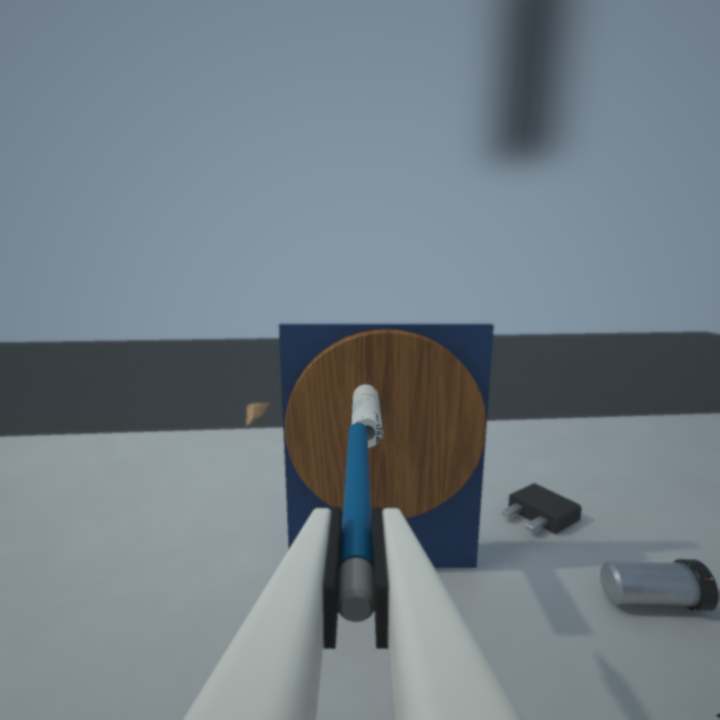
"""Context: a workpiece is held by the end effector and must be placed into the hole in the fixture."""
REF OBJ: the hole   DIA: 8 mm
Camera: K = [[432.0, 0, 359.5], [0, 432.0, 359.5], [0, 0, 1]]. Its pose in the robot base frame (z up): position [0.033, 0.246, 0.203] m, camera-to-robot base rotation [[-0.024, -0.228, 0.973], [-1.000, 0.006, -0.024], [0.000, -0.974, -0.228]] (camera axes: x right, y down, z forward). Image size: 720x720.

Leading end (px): x=358, y=420

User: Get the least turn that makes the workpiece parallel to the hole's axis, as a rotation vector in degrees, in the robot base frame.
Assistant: [0, -2, 0]

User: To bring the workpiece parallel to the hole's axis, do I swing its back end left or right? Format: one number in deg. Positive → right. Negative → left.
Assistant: 0
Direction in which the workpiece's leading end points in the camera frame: [0.00, -0.19, 0.98]

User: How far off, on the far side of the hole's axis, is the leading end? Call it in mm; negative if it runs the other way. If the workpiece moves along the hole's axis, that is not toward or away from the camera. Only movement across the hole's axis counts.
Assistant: -10.3

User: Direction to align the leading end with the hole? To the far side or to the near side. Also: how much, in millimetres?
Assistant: Far side, 10.3 mm
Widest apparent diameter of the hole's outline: 17 px
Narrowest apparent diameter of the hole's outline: 16 px
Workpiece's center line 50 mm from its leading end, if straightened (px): x=357, y=477

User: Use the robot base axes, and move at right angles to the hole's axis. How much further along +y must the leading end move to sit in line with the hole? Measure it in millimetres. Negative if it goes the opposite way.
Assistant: -4.0
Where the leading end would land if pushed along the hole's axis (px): x=358, y=412

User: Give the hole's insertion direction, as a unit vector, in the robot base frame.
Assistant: [1.00, -0.03, 0.00]
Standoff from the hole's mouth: 10.8 mm
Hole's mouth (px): x=367, y=433

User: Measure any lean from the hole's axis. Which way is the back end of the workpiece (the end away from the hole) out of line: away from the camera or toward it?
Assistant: Toward it

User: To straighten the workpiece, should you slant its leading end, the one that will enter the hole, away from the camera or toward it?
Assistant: toward
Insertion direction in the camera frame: [0.00, -0.23, 0.97]
